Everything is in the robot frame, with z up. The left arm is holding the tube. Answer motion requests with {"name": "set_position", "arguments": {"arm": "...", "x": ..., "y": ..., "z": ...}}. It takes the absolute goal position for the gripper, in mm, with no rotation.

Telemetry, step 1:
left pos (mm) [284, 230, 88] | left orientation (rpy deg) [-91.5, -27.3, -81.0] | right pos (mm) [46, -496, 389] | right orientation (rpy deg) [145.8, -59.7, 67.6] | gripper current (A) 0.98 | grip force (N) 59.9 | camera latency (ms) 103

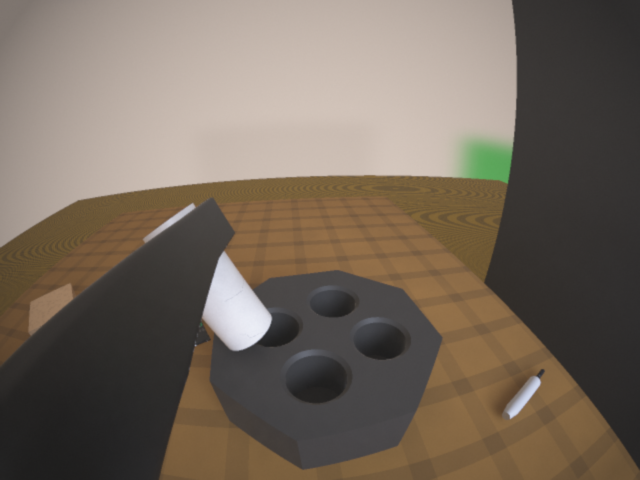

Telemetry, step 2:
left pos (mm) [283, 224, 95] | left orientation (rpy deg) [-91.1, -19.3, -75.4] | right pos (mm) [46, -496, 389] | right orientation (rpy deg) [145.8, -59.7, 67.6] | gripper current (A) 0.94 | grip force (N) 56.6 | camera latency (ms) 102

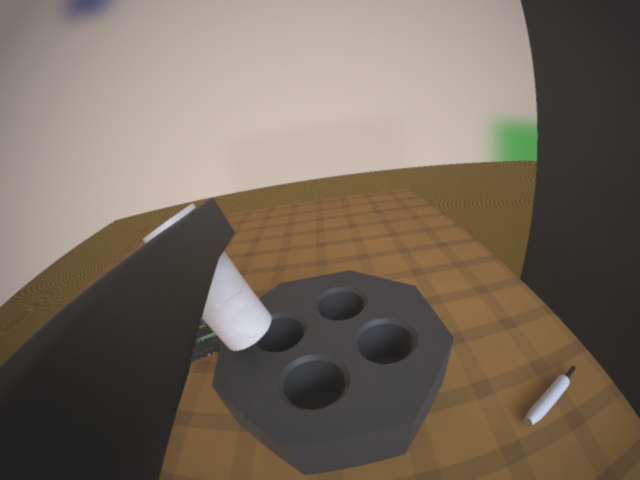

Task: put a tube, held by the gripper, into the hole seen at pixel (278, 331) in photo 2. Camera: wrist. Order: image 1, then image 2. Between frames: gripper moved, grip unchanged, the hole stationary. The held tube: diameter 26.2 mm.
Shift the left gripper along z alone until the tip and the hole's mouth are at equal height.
{"name": "set_position", "arguments": {"arm": "left", "x": 283, "y": 224, "z": 85}}
